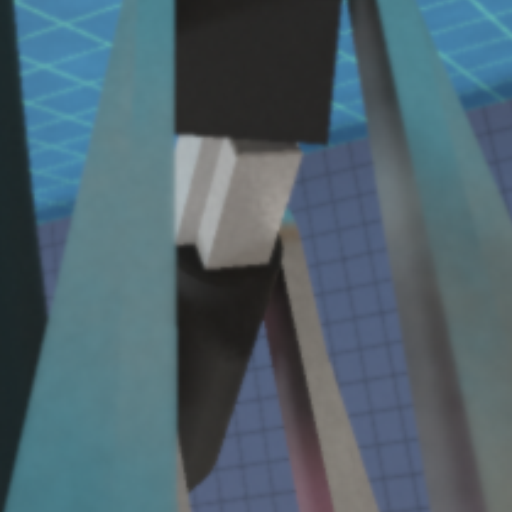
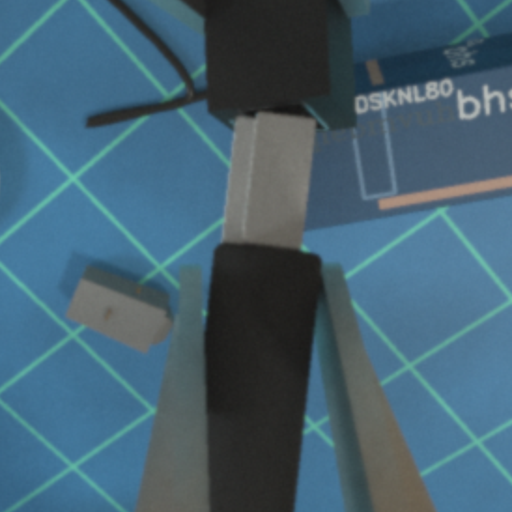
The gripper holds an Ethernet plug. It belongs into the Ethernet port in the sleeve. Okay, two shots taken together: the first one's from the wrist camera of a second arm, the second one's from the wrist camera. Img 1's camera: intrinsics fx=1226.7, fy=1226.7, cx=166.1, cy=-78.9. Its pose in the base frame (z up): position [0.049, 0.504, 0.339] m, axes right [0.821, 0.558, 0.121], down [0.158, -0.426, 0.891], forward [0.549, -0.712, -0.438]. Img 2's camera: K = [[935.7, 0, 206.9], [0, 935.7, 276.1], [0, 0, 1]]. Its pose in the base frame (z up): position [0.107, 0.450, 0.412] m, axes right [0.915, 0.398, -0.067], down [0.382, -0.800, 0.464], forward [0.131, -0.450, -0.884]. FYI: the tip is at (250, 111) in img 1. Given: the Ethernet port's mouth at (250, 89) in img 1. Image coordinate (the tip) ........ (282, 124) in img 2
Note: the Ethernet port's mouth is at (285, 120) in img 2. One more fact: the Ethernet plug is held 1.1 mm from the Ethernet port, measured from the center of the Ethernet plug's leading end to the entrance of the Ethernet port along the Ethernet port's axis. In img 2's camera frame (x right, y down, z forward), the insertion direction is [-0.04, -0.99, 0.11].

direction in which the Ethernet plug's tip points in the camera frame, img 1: [0.18, -0.84, -0.51]

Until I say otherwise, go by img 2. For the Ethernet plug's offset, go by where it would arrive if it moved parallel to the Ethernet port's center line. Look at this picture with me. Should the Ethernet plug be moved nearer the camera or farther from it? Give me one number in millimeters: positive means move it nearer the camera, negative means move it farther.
-2 mm

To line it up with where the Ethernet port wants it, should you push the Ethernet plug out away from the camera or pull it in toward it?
Push out

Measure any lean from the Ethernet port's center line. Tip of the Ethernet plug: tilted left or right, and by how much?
Right by 9°
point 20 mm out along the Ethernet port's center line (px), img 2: (293, 285)
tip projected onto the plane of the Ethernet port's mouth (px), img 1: (250, 102)

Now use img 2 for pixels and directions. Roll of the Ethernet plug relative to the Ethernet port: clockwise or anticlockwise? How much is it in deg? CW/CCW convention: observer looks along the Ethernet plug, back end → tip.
clockwise, 21 deg

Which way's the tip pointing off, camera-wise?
Toward the camera.
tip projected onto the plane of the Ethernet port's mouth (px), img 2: (281, 115)
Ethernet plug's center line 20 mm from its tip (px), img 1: (208, 258)
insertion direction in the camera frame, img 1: [0.01, -0.87, -0.50]

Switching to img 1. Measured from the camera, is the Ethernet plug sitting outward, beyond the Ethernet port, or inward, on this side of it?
Inward
